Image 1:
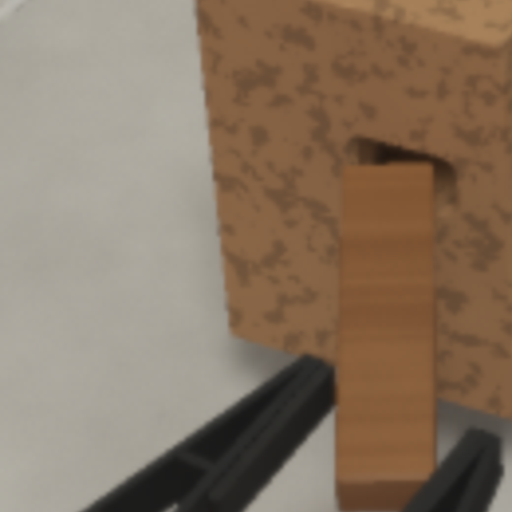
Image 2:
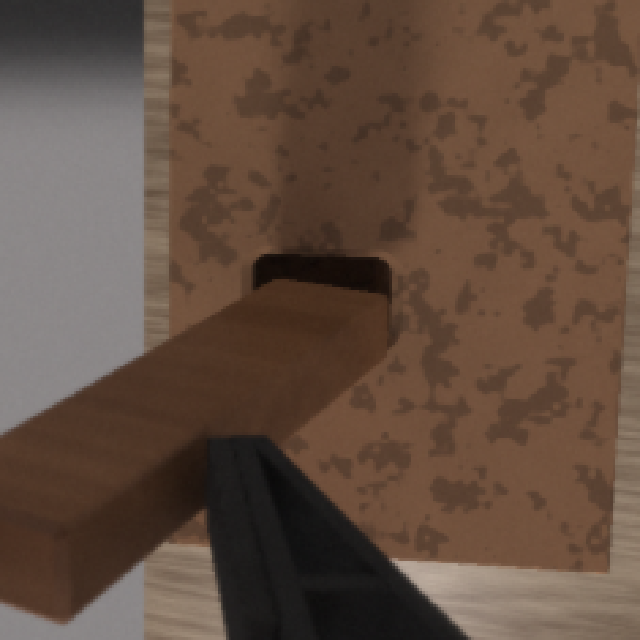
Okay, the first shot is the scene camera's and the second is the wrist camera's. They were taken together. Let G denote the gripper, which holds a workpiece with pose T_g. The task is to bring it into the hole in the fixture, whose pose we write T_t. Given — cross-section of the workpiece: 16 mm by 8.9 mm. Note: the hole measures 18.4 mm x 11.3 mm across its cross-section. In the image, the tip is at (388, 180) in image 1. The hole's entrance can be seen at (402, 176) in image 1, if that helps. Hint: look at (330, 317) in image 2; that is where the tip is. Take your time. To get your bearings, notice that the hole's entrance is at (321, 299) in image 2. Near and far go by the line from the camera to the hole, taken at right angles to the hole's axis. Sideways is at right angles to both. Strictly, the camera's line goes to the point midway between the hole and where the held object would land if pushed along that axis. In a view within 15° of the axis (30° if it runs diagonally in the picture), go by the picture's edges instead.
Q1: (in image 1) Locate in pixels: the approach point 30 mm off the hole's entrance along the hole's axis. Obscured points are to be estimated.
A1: (329, 289)

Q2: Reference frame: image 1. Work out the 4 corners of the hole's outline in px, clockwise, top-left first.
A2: (352, 139), (449, 165), (452, 213), (355, 186)

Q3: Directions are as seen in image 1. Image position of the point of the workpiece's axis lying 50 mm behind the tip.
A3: (387, 387)

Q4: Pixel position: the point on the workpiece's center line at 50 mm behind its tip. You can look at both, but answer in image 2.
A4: (132, 452)

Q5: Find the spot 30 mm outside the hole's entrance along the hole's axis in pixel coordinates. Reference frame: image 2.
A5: (328, 376)

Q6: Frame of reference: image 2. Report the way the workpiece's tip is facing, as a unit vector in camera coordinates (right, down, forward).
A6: [0.55, -0.15, 0.82]

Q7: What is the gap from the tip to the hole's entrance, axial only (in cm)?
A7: 0.31 cm

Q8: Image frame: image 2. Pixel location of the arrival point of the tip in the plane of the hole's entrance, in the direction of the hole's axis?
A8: (329, 310)

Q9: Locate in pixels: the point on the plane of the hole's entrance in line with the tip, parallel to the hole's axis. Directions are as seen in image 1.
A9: (395, 168)

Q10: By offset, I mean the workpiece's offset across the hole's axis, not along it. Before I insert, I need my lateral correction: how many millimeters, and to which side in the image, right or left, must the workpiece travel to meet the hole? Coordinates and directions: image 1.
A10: 1.7 mm, right

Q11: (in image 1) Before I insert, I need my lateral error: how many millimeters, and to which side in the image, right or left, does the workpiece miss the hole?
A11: 1.7 mm, left

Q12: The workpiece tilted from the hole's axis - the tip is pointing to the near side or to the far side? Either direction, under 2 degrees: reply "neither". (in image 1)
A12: Far side

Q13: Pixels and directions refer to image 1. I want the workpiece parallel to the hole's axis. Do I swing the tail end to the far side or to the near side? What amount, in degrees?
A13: Far side, 12 degrees

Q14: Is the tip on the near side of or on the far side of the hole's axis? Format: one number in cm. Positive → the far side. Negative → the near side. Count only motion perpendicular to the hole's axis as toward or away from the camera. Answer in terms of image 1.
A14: -0.07

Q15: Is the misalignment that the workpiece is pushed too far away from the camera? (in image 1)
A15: No

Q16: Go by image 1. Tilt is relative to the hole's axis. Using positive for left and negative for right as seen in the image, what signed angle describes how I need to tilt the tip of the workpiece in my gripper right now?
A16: -21°

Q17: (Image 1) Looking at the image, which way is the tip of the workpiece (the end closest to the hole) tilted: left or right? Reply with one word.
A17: left
